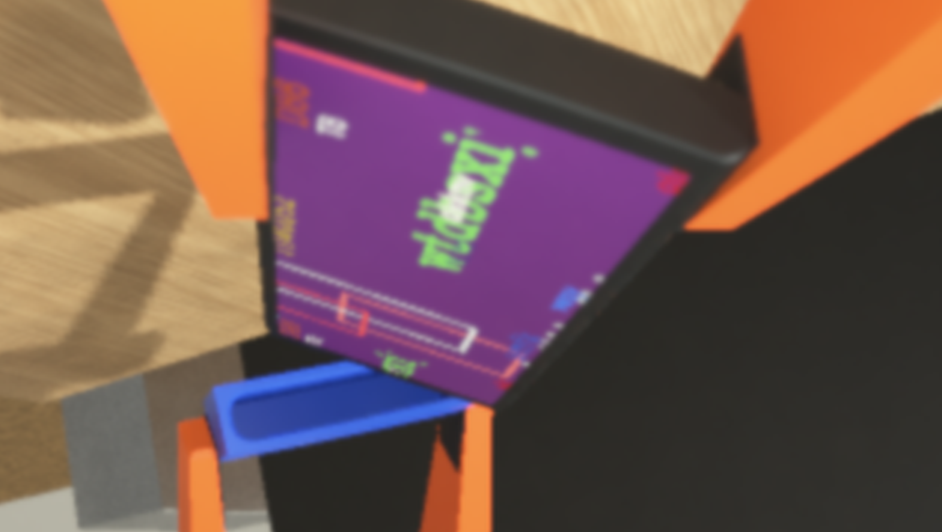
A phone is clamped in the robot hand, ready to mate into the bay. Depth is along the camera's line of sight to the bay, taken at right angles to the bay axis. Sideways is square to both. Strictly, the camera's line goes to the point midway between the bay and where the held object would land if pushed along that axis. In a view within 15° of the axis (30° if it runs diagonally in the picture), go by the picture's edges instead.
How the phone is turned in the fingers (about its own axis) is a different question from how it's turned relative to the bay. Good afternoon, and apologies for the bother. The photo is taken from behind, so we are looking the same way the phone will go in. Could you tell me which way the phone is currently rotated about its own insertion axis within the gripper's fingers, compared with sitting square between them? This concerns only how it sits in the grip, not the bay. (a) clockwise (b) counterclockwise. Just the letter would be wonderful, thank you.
a

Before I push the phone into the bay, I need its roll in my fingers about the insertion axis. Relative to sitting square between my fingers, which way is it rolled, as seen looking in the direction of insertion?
Clockwise

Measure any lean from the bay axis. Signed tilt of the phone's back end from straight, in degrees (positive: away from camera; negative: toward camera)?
-6°

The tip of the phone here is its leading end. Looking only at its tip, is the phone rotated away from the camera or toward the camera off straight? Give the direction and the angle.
Away from the camera, 6°

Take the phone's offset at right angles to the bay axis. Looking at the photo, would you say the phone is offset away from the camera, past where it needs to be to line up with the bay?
Yes

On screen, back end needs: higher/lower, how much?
Lower, 9°

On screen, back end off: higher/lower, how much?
Higher, 9°

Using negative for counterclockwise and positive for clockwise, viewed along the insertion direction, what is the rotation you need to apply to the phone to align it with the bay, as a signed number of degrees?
-32°

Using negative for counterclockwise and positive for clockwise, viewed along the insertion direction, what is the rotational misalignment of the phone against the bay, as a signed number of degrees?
+32°

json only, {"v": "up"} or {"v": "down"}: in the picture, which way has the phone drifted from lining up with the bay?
{"v": "up"}

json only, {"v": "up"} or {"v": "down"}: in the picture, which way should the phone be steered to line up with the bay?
{"v": "down"}

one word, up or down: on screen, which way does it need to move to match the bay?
down
